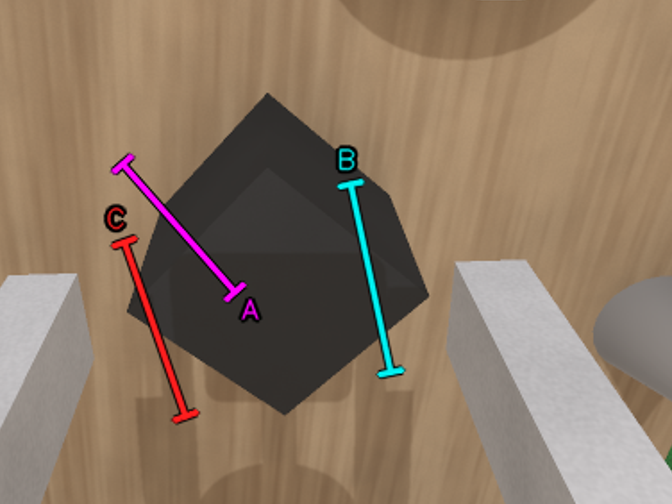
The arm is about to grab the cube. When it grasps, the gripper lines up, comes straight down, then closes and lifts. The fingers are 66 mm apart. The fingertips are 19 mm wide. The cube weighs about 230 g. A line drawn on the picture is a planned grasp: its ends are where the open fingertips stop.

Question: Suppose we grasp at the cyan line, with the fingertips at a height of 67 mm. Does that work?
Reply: No
